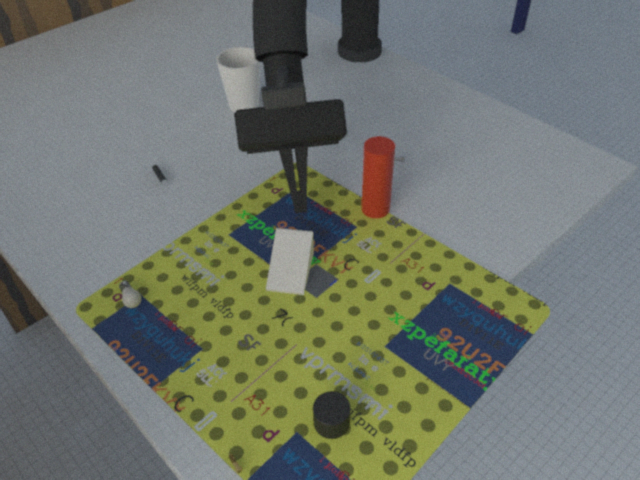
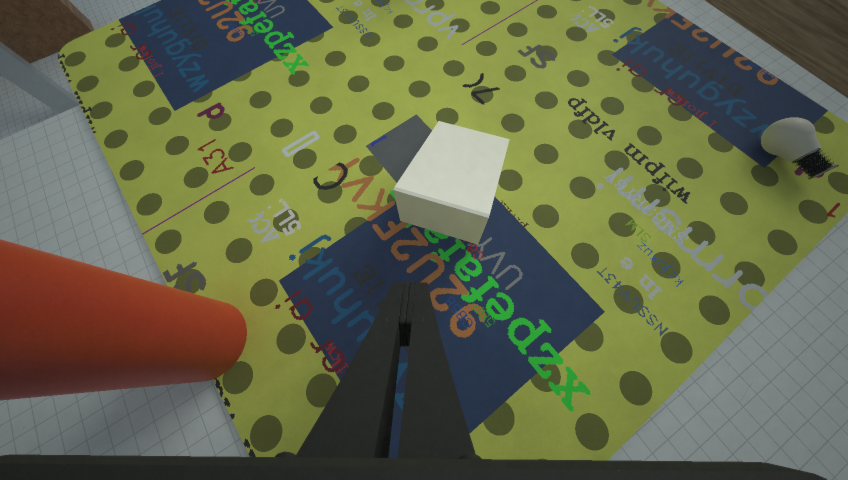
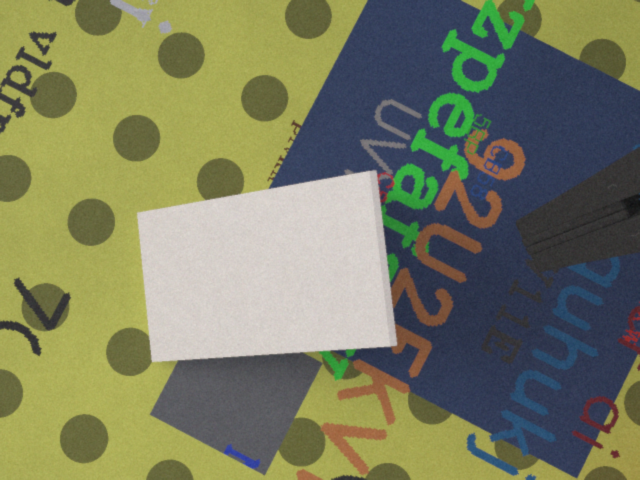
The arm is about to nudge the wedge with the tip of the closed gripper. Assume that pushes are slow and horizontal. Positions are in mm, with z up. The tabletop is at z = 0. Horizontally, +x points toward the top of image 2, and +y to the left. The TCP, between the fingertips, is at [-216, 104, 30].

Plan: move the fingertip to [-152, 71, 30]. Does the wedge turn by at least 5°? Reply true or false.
true

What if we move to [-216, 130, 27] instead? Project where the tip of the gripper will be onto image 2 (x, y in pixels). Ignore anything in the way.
[357, 293]

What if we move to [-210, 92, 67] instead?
[435, 257]

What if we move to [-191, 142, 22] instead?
[339, 248]

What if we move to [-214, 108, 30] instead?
[401, 288]

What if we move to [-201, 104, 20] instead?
[412, 267]
